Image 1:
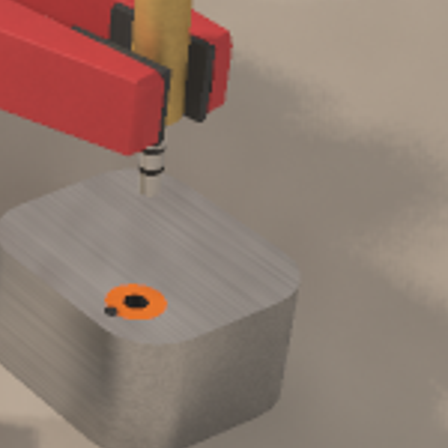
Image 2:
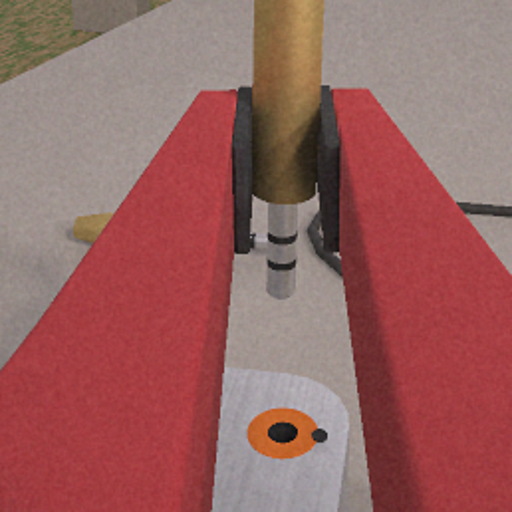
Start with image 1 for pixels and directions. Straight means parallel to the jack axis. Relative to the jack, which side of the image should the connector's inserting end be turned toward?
Left
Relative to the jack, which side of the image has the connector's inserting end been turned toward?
Right
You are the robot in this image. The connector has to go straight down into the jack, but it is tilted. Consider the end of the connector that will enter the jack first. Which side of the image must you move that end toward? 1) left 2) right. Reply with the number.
1
